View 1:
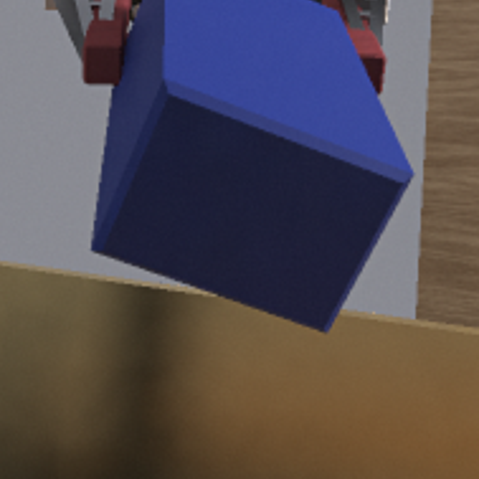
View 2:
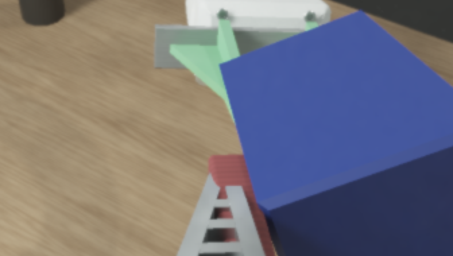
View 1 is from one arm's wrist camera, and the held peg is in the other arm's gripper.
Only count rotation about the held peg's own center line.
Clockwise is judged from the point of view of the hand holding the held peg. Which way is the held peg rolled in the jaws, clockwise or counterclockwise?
counterclockwise
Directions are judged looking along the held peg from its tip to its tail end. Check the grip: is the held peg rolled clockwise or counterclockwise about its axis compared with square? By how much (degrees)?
clockwise, 20°
